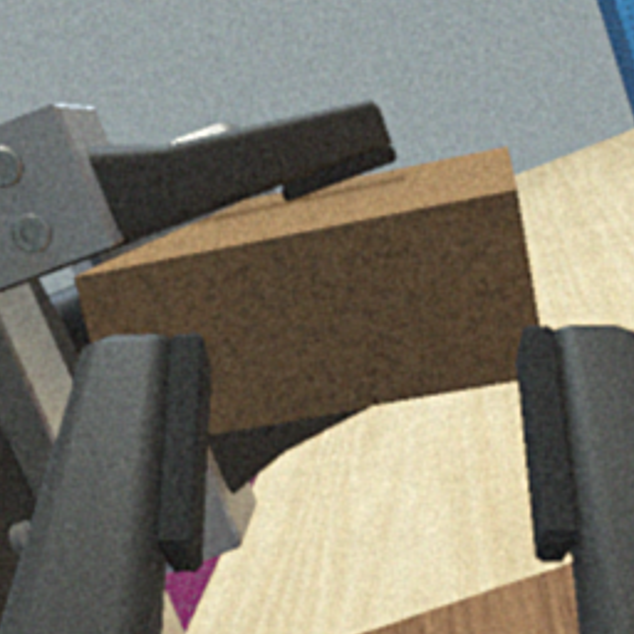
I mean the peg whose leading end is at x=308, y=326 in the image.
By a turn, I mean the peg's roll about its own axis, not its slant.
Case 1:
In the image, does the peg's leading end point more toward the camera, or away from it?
Toward

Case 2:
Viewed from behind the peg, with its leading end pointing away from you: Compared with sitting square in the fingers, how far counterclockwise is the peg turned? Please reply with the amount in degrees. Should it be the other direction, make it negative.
9

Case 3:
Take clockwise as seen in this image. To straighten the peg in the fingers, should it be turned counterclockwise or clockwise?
Counterclockwise

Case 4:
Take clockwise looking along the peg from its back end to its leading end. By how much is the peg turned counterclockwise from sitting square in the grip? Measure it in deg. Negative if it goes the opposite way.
9

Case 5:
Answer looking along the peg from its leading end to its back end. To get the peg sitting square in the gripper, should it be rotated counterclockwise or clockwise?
Counterclockwise
